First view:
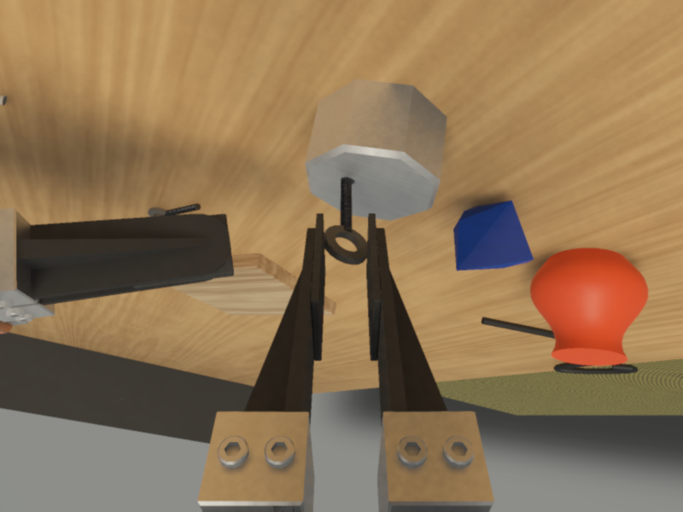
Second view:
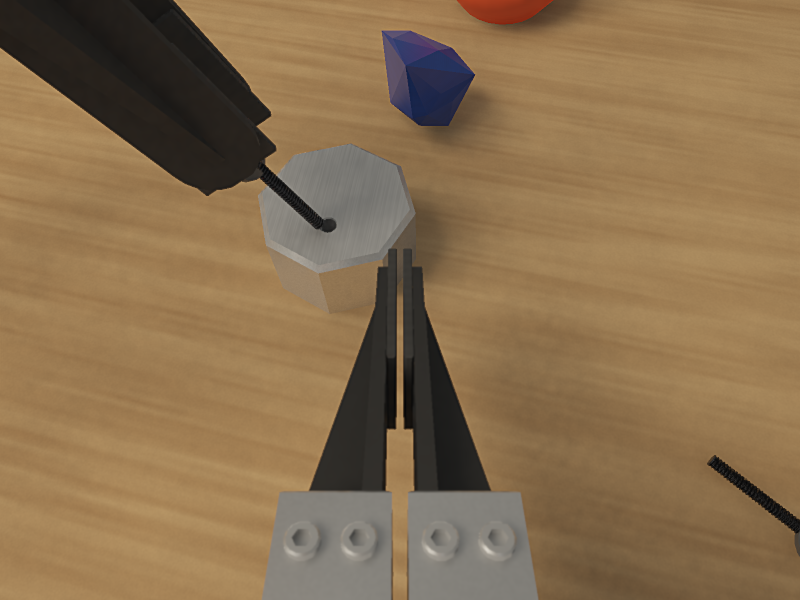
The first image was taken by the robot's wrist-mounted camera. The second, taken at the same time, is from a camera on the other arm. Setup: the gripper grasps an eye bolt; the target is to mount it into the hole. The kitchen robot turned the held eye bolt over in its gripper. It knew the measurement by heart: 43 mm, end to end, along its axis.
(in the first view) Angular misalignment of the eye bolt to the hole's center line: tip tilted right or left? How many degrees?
5.8° left

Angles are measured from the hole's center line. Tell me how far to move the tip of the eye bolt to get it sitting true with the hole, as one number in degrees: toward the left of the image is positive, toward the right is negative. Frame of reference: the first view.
-5.8°

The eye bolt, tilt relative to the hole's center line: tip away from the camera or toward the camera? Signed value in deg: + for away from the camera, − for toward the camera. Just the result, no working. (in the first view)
27.2

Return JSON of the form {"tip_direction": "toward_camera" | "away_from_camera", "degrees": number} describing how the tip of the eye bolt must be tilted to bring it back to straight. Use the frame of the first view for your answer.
{"tip_direction": "toward_camera", "degrees": 27.2}

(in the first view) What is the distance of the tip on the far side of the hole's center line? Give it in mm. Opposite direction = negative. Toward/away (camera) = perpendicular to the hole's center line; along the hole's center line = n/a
-2.4

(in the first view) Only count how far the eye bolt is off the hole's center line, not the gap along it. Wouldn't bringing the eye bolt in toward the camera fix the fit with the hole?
No
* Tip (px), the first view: x=346, y=181
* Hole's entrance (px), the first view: x=347, y=181
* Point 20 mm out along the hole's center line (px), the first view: x=338, y=230
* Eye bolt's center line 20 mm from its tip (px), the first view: x=346, y=214
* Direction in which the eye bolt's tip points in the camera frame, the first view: [0.00, -0.66, 0.75]
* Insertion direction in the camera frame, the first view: [0.16, -0.91, 0.38]
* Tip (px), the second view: x=319, y=224
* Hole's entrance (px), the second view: x=328, y=224
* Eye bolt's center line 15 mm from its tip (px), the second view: x=289, y=196
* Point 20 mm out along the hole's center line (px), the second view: x=318, y=184
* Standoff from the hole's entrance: 1.4 mm
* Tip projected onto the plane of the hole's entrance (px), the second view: x=320, y=227
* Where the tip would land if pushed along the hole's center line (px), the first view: x=346, y=177
